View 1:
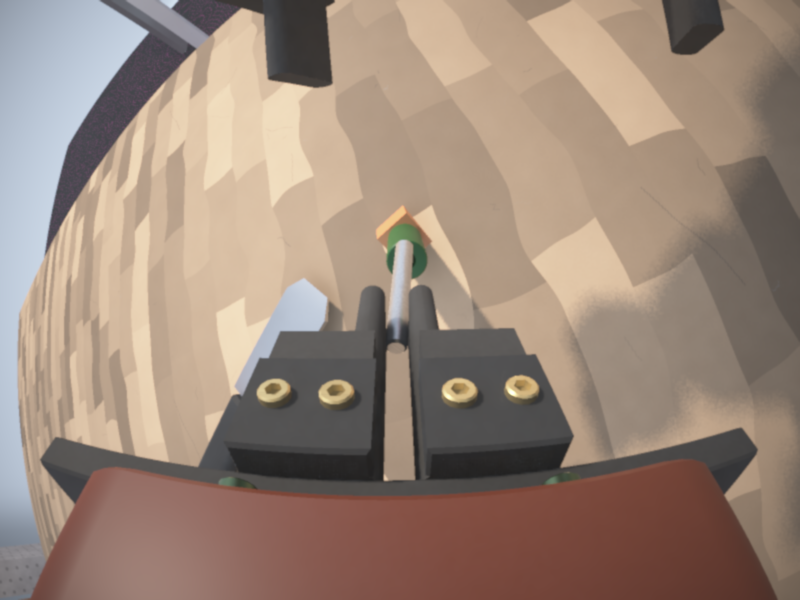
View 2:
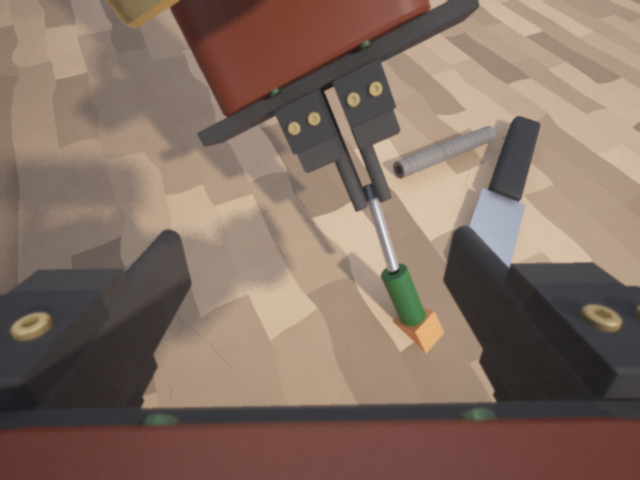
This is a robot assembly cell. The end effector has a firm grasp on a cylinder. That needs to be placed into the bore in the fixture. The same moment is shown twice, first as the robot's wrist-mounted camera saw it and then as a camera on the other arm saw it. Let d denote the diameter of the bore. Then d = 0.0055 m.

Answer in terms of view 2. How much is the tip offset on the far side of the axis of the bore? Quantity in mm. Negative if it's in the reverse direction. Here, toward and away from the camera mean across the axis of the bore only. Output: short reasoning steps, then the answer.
View 2: tip at x=393, y=270, bore at x=393, y=271
View 1: tip at x=404, y=245, bore at x=407, y=260
Let g be the gap along the axis, d the offset away from view 2's camera, and s the offset to the right in view 2
s ≈ 0.2 mm
In view 2 it looks 0.6 mm out along the axis: 0.83 g + 0.56 d = 0.6
In view 1 it looks -4.4 mm out along the axis: 0.28 g + 0.96 d + 0.01 s = -4.4
Solving: g = 4.8 mm, d = -6.0 mm
Answer: -6.0
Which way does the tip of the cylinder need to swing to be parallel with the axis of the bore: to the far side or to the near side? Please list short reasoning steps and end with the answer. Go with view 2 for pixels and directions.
If it were straight, the cylinder would be seen about 56° from end-on
It's seen about 77° from end-on
Its rear end leans 77 - 56 = 21° to the far side, so its tip points to the near side
Answer: far side
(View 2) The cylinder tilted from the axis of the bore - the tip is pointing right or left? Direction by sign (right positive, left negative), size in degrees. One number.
-6
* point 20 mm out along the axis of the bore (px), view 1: x=409, y=282
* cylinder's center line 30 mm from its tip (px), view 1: x=398, y=320
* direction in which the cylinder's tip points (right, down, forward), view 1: [0.06, -0.68, 0.73]
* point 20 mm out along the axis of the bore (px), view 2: x=378, y=235
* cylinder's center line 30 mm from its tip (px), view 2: x=373, y=203
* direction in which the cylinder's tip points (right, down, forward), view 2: [0.30, 0.95, 0.08]
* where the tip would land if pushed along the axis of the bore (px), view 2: x=397, y=278
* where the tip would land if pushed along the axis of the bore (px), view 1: x=404, y=242
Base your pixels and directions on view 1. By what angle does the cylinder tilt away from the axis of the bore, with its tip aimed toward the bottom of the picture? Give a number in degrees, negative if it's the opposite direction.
-21
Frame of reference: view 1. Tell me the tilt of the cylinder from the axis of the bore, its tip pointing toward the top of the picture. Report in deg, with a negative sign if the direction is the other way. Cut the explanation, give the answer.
21
